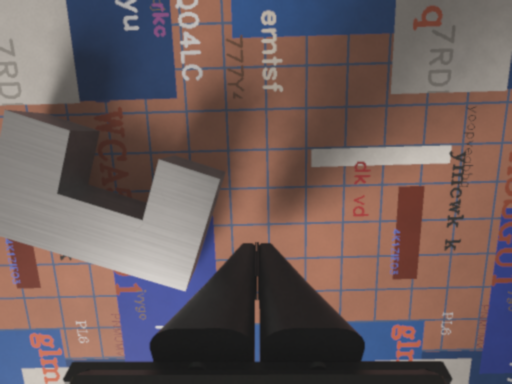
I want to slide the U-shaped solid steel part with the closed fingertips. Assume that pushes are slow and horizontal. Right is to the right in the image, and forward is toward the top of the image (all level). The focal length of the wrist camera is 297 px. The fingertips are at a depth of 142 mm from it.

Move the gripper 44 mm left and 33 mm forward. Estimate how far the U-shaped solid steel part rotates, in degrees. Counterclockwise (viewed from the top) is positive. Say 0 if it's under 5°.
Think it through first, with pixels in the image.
The push goes from (256, 253) to (161, 184).
In the image, it goes mostly left.
The center of mass is at (111, 206).
The push's line passes above the center of mass.
Pushing left, above the center of mass, turns it counterclockwise.
Answer: 15

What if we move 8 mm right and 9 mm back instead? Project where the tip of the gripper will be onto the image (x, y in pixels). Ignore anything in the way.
(272, 272)

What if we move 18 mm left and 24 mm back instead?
(219, 299)

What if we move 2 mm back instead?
(256, 257)

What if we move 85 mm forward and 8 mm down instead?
(257, 69)

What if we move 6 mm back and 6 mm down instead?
(256, 260)
